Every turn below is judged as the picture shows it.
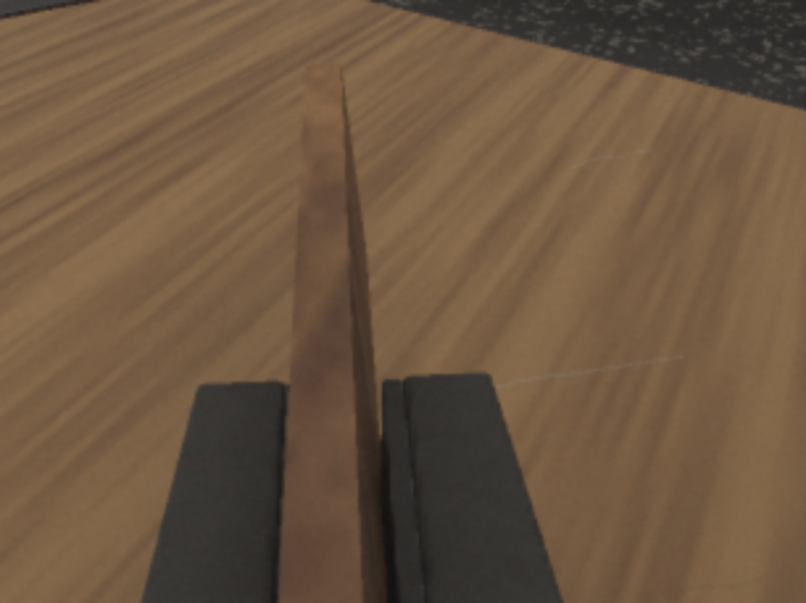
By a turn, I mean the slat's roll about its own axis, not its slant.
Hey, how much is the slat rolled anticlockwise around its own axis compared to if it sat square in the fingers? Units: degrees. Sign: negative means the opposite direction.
+6
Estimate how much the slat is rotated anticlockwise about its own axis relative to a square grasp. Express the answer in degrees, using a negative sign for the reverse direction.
+6
